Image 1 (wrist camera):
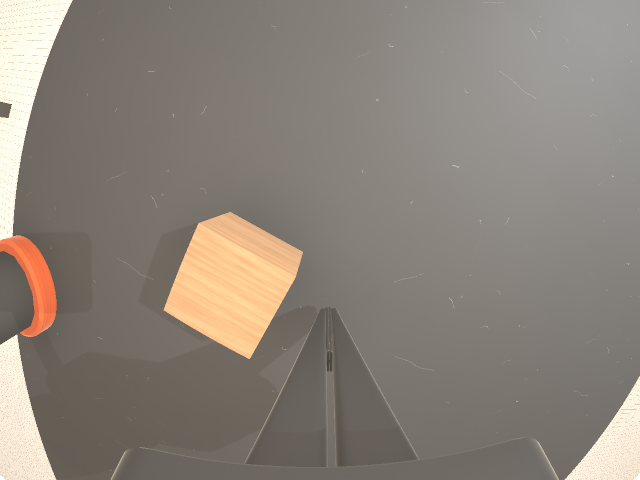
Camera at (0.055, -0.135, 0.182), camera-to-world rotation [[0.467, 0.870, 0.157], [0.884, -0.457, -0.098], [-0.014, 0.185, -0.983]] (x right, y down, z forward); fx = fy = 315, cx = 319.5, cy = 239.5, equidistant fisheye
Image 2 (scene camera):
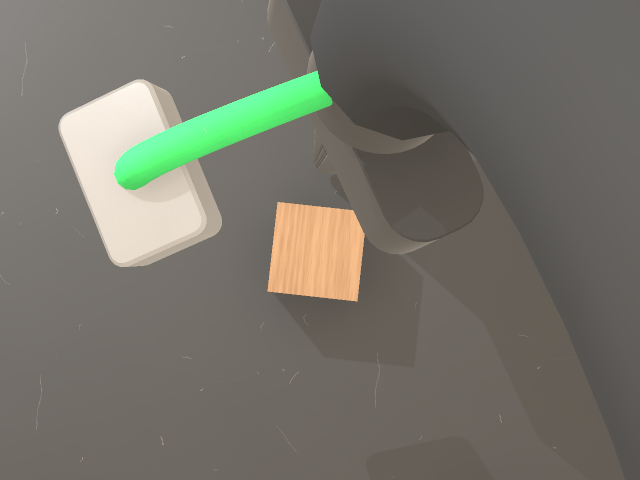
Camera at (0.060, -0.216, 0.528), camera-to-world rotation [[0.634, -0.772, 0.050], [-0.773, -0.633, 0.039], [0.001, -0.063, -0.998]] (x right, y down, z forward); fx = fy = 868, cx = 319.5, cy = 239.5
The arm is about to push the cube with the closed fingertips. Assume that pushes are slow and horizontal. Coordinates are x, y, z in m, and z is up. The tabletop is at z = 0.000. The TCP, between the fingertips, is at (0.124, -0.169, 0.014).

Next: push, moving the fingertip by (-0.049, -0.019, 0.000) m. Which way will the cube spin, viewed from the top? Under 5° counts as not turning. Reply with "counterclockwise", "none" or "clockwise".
counterclockwise

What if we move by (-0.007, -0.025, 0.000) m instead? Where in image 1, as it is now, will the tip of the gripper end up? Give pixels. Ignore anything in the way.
(284, 325)

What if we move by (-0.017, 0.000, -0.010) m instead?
(315, 287)

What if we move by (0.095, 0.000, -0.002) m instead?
(389, 417)
